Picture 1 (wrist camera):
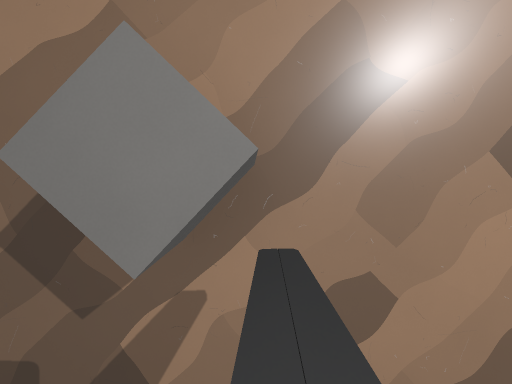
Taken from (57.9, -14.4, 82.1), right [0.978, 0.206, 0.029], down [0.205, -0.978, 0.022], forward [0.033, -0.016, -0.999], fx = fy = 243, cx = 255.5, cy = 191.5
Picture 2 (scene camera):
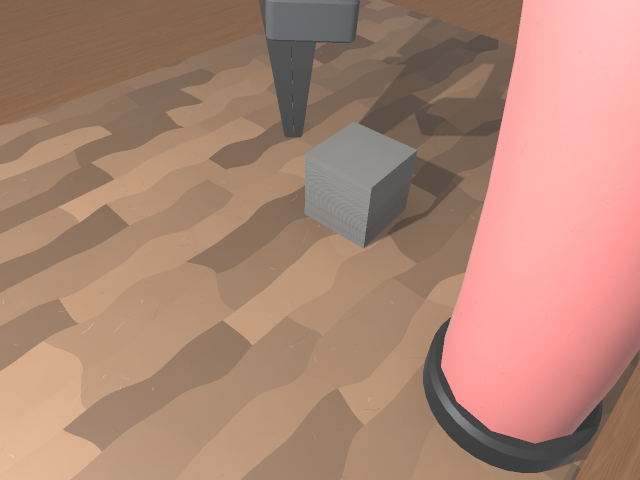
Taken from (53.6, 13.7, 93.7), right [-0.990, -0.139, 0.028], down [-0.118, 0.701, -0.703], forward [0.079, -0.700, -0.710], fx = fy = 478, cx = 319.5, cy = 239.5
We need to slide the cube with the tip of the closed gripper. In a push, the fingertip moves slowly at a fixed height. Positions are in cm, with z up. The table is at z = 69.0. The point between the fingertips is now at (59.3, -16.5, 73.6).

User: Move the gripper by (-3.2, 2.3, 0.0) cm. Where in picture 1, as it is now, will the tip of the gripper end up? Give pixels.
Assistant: (201, 169)

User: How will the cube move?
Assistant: It slides, and turns counterclockwise by about 10° (seen from above).
